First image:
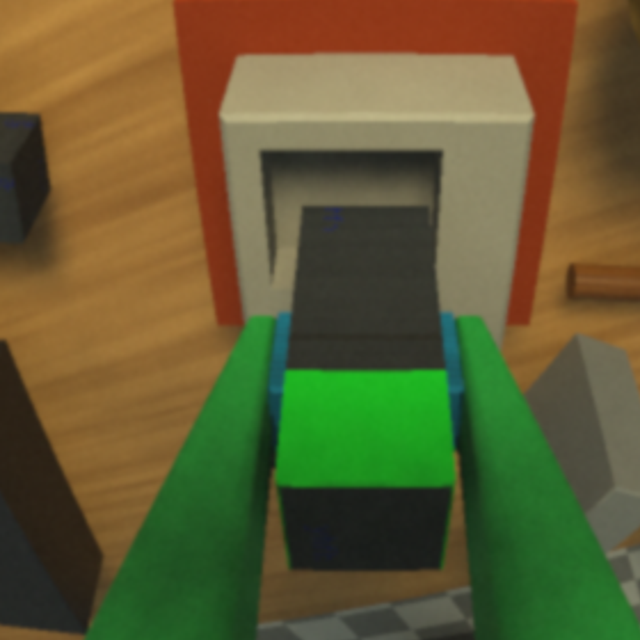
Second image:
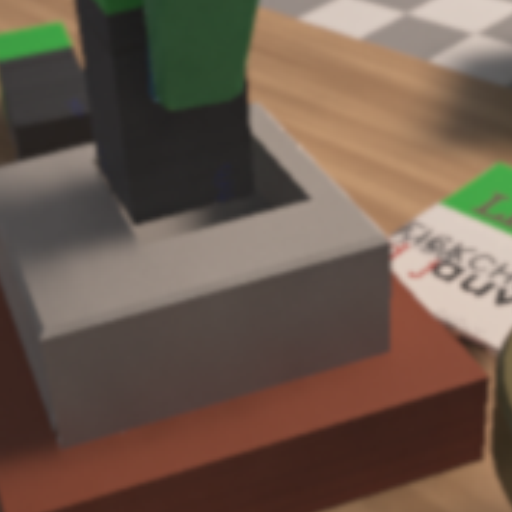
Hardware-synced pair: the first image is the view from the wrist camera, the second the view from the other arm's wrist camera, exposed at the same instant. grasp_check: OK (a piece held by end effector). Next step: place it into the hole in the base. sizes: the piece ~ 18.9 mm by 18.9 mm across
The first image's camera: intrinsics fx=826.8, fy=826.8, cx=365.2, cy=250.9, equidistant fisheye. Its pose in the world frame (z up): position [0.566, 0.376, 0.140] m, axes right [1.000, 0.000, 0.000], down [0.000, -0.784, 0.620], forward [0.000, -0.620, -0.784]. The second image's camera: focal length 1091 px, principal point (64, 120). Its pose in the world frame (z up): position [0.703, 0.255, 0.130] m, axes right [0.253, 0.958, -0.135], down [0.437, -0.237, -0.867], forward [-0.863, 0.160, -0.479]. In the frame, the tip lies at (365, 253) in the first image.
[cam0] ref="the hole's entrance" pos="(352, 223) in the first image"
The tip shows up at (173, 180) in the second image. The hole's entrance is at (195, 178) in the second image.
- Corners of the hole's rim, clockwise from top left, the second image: (91, 158), (241, 120), (312, 199), (141, 245)
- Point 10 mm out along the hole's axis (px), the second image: (190, 123)
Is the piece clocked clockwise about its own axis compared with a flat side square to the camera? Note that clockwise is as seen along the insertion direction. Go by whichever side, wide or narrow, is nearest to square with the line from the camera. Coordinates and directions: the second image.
No
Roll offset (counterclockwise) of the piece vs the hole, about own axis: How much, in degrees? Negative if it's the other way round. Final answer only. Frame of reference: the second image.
0.0
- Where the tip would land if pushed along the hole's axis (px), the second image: (174, 191)
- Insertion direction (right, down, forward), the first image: [0.00, -0.62, 0.78]
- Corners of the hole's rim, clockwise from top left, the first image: (259, 149), (443, 149), (434, 289), (271, 288)
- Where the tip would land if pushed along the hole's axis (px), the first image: (365, 245)
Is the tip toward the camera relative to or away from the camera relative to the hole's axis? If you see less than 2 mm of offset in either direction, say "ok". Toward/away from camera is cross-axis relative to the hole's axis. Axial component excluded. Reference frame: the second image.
Toward
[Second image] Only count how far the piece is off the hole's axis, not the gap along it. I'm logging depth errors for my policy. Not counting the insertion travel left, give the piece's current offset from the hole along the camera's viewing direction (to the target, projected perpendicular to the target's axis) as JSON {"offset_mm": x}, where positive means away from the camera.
{"offset_mm": -3.3}
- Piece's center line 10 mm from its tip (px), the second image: (167, 124)
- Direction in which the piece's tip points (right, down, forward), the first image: [0.00, -0.62, 0.78]
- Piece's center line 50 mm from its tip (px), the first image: (365, 529)
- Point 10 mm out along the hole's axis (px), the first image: (351, 264)
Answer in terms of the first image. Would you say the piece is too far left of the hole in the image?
No
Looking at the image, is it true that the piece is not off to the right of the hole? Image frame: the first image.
No
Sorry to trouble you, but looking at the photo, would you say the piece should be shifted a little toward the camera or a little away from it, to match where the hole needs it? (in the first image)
toward
